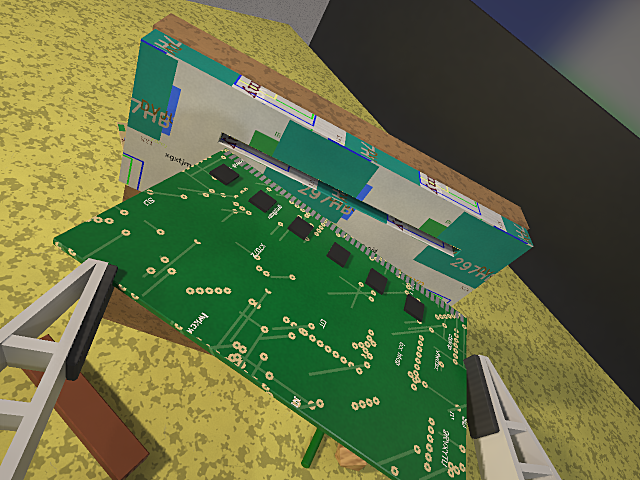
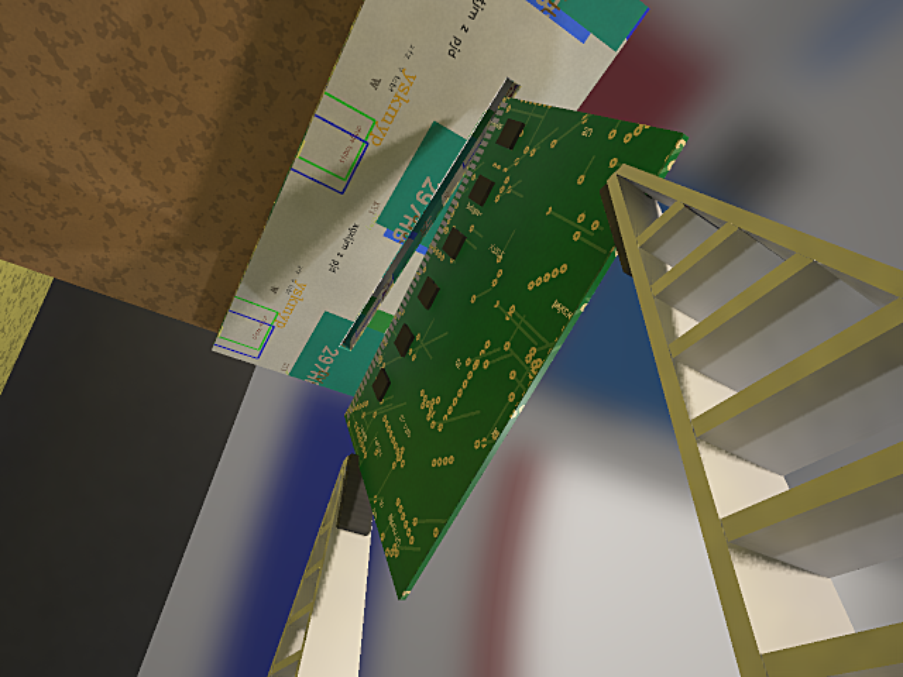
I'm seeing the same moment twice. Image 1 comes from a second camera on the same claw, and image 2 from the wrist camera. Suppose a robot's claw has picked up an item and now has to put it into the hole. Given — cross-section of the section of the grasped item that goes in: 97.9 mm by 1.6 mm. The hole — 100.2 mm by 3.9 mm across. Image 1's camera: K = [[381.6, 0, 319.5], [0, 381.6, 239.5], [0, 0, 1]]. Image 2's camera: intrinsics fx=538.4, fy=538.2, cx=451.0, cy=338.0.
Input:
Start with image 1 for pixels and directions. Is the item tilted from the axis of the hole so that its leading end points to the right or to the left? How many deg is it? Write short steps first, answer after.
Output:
Leading end at [345, 234]
50 mm back along its center line: [287, 335]
If it were straight, that would be at [333, 375]
The difference has a component of 47.5 px to the left
At about 4.29 px/mm, that's 47.5 / 4.29 = 11.1 mm
Its rear end leans asin(11.1 / 50) = 13° that way, so its leading end points to the right
Answer: right, 13°
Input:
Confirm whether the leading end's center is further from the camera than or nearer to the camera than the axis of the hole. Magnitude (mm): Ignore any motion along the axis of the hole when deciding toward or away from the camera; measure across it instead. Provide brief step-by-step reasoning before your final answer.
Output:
Image 1: leading end at [345, 234], hole at [349, 200]
Image 2: leading end at [419, 271], hole at [415, 237]
Let g be the gap along the axis, d the offset away from image 1's camera, and s the offset to the right in image 1
s ≈ -0.1 mm
In image 1 it looks 11.3 mm out along the axis: 0.61 g + 0.79 d = 11.3
In image 2 it looks 0.1 mm across the axis (right is positive): -0.99 d - 0.13 s = 0.1
Solving: g = 18.6 mm, d = -0.1 mm
Answer: nearer, 0.1 mm
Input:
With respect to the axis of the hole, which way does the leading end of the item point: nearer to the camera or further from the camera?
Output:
further
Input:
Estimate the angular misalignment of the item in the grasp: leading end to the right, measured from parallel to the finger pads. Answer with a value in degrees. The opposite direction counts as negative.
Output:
26
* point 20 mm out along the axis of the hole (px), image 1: [345, 237]
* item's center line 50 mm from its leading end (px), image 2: [491, 362]
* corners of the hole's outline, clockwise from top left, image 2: [506, 80], [518, 88], [350, 349], [340, 345]
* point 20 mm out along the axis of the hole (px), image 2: [419, 275]
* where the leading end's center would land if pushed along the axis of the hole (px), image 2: [415, 236]
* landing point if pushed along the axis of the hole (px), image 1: [348, 200]
